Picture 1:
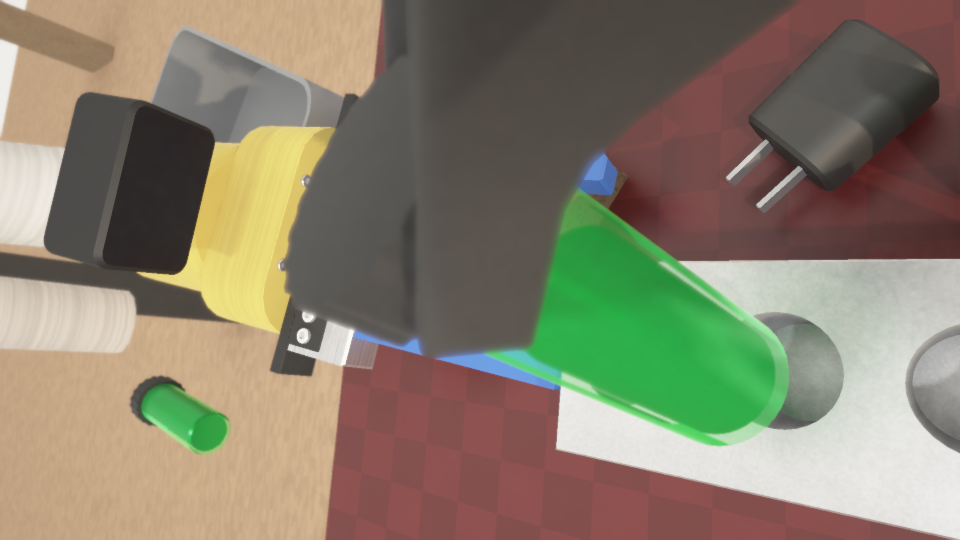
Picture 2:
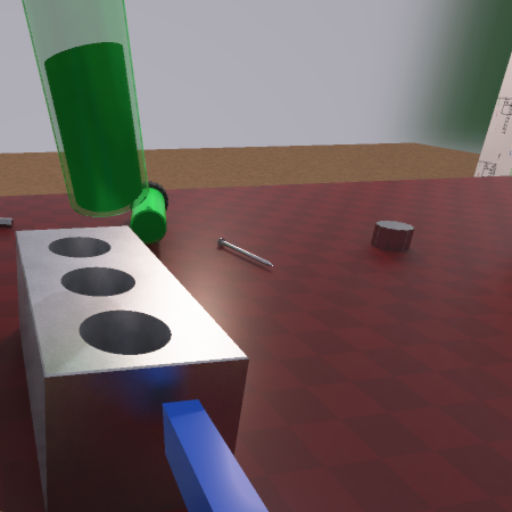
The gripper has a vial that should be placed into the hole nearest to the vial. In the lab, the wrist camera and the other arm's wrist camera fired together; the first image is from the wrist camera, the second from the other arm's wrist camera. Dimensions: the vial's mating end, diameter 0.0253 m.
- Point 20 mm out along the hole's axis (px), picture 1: (753, 368)
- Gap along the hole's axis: 29.9 mm
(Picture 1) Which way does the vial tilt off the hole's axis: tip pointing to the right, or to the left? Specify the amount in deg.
Right, 10°
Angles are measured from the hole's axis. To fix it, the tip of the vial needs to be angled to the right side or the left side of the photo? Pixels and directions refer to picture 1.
It needs to be angled to the left side.
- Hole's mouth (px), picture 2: (98, 280)
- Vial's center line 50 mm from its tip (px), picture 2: (78, 31)
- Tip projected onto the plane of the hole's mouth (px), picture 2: (106, 284)
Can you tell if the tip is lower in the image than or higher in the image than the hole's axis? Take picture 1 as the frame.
Lower
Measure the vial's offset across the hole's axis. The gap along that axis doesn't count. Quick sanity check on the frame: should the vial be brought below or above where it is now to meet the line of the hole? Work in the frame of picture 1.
Above
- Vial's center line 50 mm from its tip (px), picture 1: (541, 277)
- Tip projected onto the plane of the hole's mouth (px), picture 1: (759, 378)
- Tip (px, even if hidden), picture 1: (720, 378)
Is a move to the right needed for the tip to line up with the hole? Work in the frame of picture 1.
Yes
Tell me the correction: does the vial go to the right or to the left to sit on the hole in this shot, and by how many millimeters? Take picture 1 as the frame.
To the right, 3.5 millimeters
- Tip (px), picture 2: (109, 198)
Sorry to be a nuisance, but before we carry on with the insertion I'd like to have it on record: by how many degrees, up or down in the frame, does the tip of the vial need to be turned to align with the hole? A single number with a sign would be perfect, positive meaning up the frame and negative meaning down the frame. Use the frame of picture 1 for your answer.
+16°
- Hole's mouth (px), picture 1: (775, 369)
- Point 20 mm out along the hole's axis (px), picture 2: (99, 225)
